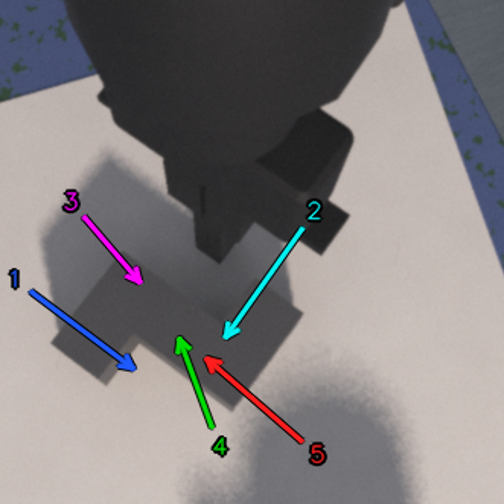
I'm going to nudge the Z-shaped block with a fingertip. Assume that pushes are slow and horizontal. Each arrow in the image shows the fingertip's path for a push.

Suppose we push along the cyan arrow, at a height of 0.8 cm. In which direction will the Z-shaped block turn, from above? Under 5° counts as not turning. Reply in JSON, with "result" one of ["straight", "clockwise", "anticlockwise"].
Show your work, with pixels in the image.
The push goes from (302, 228) to (225, 336).
In the image, it goes mostly down.
The center of mass is at (178, 333).
The push's line passes right of the center of mass.
Pushing down, right of the center of mass, turns it clockwise.
Answer: {"result": "clockwise"}
